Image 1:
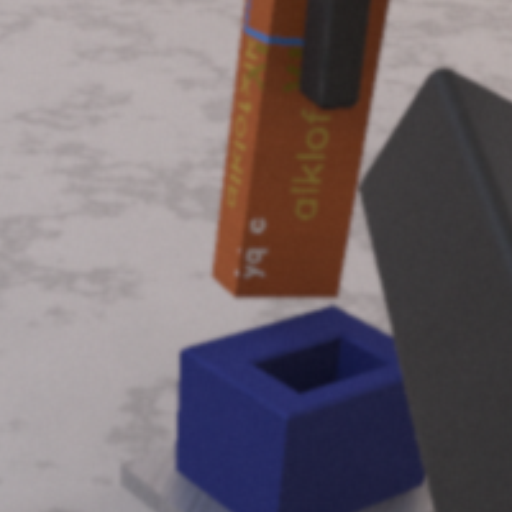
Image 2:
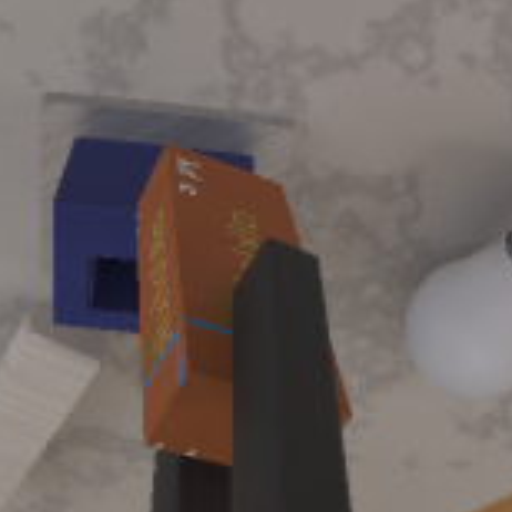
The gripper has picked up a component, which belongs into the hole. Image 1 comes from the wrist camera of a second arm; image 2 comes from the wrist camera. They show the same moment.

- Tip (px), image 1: (274, 286)
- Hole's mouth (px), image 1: (322, 361)
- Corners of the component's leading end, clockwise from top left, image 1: (211, 275), (311, 275), (338, 297), (234, 298)
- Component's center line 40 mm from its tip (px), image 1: (298, 123)
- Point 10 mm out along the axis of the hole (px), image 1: (326, 321)
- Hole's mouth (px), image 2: (145, 290)
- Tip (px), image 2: (209, 194)
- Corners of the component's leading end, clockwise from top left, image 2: (167, 142), (281, 184), (247, 242), (137, 204)
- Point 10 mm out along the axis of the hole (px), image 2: (141, 316)
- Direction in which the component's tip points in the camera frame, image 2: [-0.11, -0.66, 0.75]
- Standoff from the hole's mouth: 3.6 mm
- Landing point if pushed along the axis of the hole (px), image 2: (210, 185)
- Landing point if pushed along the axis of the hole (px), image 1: (273, 299)
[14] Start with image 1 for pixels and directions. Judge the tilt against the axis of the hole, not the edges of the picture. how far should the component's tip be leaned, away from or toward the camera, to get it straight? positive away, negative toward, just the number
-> +6°
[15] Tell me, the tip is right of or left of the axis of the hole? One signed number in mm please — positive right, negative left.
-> -13.3
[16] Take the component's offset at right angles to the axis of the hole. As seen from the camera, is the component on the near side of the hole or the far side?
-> far
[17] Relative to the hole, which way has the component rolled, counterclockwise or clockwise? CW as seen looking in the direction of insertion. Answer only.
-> Clockwise
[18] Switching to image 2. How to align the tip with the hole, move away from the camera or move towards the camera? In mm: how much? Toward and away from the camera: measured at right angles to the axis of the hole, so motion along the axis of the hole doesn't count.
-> Away, 32.7 mm
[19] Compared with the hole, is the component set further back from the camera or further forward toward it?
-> Further forward
